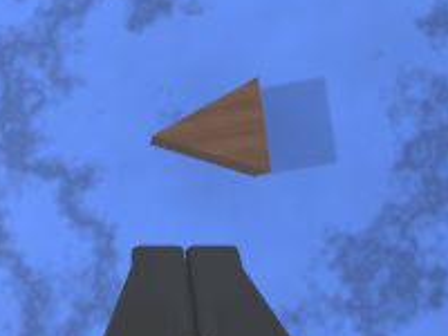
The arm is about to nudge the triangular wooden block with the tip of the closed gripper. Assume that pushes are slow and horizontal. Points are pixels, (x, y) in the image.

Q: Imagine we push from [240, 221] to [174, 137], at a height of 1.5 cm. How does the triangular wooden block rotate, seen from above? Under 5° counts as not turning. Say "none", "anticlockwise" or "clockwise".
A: clockwise

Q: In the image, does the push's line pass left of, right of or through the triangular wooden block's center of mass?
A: Left of it

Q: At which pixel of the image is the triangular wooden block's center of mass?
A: [220, 132]

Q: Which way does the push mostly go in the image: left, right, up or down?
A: up
